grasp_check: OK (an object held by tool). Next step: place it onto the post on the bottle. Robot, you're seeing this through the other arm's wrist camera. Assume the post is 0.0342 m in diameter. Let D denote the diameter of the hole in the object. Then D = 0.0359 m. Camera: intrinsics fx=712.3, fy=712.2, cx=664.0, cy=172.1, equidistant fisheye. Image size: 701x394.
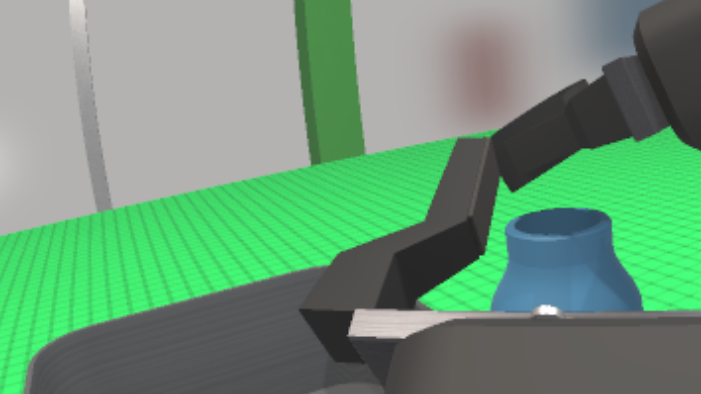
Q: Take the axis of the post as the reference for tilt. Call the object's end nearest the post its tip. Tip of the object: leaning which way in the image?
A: Right
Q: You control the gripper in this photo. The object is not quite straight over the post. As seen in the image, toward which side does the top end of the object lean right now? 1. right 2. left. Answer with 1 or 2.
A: 2
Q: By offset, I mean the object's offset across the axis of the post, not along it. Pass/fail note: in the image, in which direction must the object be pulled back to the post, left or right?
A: Left
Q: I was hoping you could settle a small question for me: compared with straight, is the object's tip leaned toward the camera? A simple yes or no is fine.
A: Yes
